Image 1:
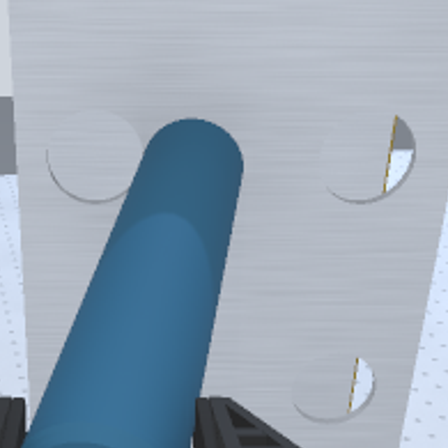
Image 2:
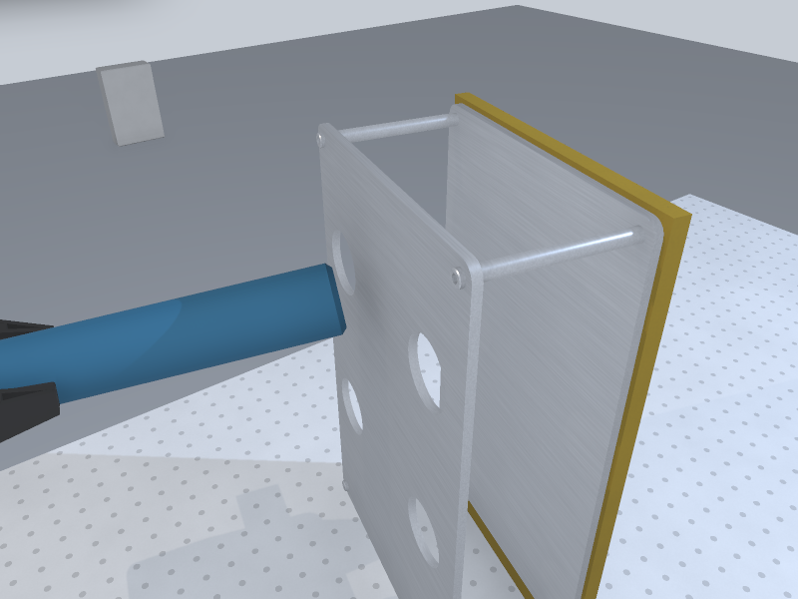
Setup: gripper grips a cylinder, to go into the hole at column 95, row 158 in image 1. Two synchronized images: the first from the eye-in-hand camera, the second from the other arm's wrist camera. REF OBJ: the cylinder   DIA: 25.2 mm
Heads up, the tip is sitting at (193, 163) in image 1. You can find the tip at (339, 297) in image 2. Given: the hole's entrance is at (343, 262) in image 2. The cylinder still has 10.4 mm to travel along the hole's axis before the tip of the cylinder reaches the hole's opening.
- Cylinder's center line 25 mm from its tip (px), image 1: (179, 209)
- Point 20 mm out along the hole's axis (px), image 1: (94, 182)
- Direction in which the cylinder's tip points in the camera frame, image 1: [0.20, -0.59, 0.78]
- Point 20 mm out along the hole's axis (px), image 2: (292, 273)
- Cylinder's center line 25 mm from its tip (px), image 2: (267, 314)
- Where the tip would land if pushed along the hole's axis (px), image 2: (367, 290)
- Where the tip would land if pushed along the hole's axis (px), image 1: (190, 151)

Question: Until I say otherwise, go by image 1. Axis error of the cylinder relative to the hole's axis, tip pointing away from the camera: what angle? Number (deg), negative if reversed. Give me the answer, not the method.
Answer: -7

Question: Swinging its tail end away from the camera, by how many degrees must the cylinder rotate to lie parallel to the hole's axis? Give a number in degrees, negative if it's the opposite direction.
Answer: -7

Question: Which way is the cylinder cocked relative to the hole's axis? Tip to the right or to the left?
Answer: Right

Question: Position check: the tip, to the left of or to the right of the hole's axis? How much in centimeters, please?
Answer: Right, 2.51 cm

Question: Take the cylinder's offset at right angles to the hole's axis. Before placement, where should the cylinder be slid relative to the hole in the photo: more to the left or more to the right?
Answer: It should be slid more to the left.
